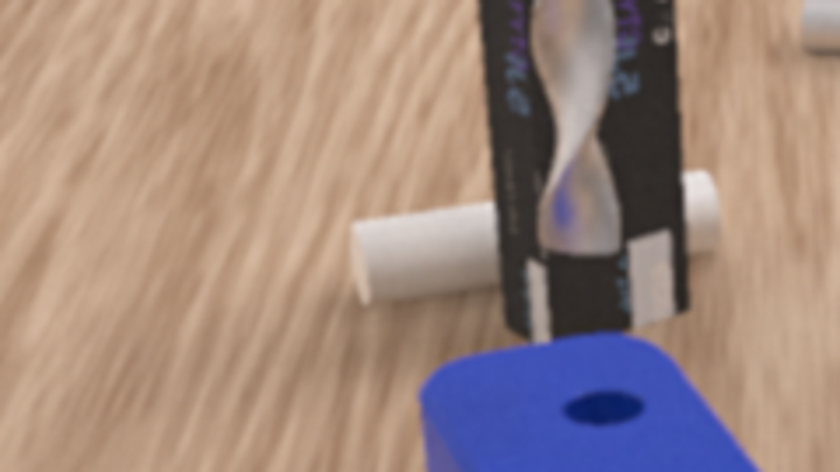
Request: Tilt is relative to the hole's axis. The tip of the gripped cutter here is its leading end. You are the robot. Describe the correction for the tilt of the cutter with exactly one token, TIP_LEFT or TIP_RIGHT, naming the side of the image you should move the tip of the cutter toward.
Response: TIP_RIGHT
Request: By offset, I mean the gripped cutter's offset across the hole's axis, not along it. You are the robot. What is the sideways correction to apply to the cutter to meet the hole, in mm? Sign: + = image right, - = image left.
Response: +2 mm
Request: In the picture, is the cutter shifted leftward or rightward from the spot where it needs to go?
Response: It's shifted leftward.
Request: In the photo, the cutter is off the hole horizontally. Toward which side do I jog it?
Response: The right side
